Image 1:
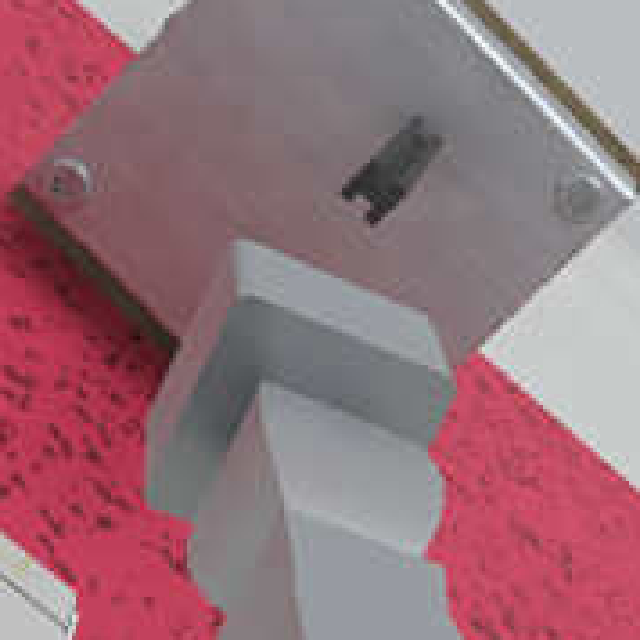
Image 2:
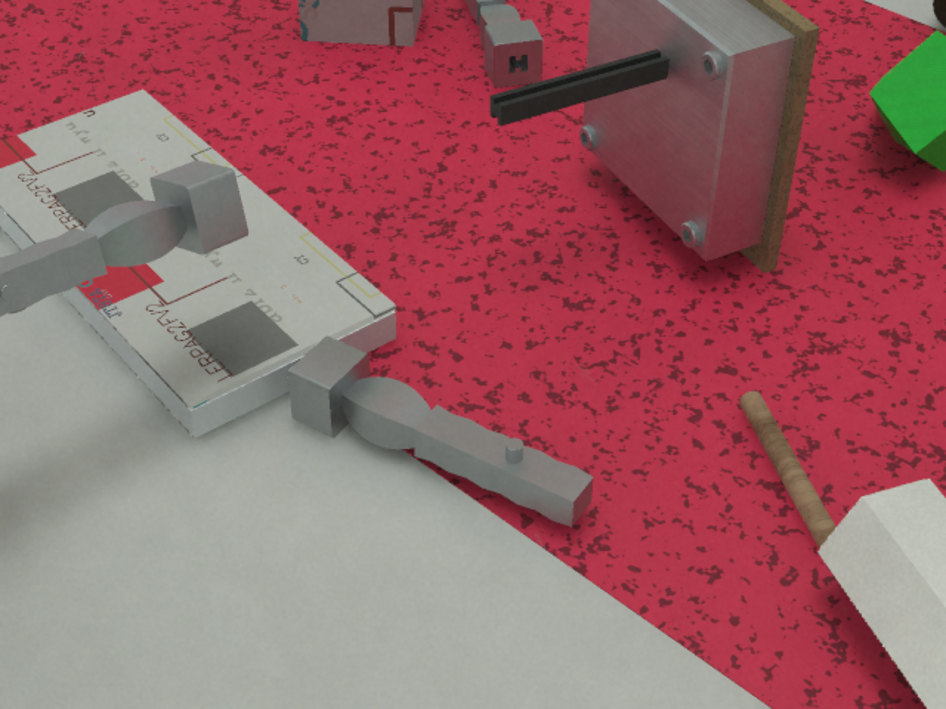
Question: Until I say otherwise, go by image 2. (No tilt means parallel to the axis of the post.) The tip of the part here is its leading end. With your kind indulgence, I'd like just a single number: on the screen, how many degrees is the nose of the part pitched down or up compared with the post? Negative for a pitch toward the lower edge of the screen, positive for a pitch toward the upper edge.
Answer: +5°

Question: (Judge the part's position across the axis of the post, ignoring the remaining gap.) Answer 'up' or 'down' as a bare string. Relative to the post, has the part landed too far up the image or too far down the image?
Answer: down

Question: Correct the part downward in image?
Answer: No

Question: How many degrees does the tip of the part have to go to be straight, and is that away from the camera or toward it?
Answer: 15°, toward the camera

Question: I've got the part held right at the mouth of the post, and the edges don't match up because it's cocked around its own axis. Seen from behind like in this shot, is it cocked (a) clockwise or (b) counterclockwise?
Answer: b

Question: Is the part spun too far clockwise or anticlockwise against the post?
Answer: anticlockwise

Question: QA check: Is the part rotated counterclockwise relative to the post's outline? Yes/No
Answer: Yes

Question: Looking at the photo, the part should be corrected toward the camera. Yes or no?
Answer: No

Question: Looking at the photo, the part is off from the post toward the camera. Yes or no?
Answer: Yes

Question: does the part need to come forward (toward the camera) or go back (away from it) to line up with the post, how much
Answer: back, 3 mm
